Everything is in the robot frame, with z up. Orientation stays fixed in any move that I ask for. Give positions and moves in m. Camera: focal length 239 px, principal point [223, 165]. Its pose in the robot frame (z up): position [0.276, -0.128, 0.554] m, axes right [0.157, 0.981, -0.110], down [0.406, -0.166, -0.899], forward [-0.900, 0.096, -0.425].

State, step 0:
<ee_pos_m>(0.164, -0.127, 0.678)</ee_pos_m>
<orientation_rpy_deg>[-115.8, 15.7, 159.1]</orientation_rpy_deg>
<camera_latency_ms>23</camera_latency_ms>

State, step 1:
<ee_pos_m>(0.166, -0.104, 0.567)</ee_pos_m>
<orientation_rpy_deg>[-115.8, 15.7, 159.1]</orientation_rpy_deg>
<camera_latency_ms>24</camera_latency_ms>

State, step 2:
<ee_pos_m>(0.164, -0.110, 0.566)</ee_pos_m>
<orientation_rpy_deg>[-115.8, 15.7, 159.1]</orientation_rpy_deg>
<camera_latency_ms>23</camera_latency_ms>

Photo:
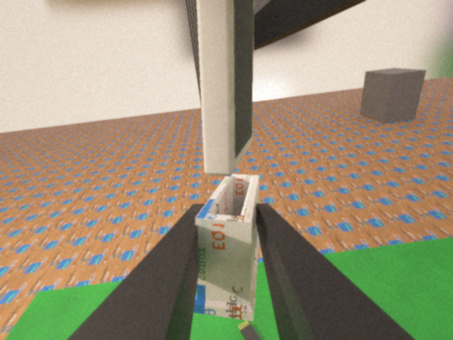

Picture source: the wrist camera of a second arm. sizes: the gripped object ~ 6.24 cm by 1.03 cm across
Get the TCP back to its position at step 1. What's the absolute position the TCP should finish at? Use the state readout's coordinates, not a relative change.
(0.166, -0.104, 0.567)

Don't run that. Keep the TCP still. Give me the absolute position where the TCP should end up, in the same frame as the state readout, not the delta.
(0.164, -0.110, 0.566)
